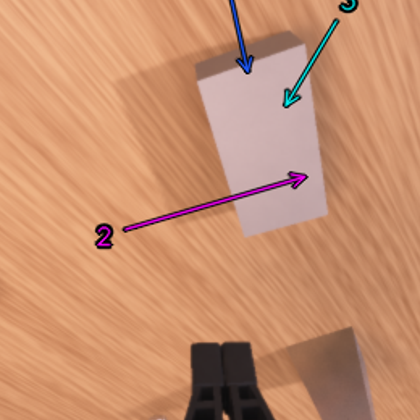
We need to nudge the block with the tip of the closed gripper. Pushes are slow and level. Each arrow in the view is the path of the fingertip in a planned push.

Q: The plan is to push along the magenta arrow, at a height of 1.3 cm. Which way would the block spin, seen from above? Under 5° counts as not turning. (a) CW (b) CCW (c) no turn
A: b
